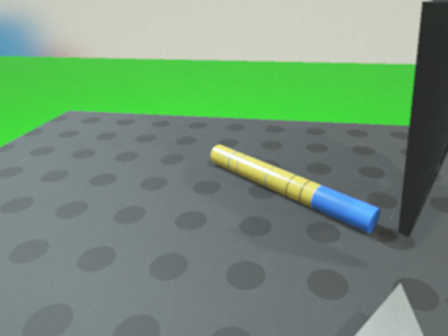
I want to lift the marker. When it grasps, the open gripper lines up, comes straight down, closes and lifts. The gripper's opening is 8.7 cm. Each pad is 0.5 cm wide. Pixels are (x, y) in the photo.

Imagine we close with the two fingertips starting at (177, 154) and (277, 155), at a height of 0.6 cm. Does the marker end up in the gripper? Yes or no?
No
